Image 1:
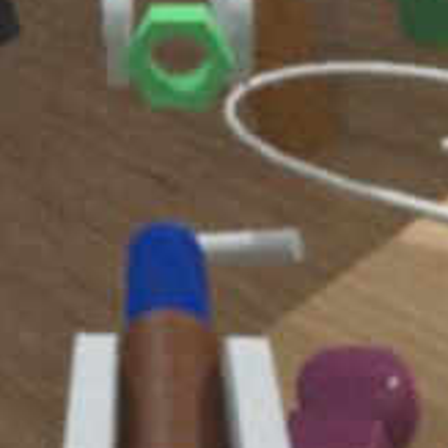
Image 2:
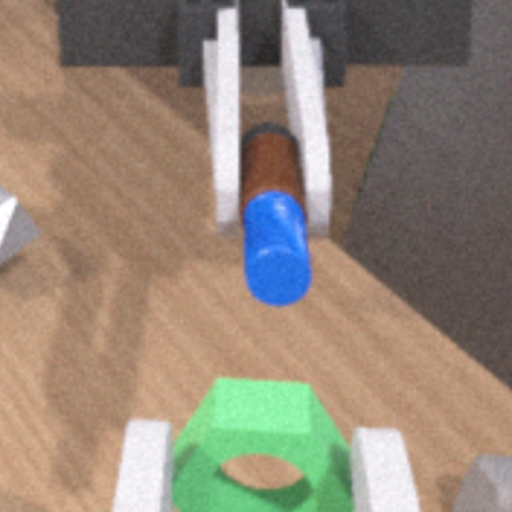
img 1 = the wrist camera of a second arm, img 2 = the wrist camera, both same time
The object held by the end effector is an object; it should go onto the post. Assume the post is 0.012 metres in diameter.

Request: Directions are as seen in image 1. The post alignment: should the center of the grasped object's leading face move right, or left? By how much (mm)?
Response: 4.4 mm left
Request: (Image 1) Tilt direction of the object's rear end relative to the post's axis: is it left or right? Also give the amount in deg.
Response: 3.0° right
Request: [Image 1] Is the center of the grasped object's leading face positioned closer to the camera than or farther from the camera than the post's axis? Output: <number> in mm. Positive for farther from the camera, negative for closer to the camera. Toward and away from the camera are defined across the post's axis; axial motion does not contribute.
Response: -8.2
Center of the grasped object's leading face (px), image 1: [178, 65]
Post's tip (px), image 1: [165, 254]
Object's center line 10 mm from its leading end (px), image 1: [179, 48]
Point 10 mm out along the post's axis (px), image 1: [163, 221]
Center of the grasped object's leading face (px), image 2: [263, 445]
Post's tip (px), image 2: [278, 278]
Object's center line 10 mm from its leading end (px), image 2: [260, 499]
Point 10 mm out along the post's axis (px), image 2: [280, 307]
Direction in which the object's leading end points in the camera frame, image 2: [0.17, -0.29, 0.94]
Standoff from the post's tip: 58.0 mm
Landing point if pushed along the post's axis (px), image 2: [255, 235]
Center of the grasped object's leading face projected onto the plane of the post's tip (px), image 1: [191, 206]
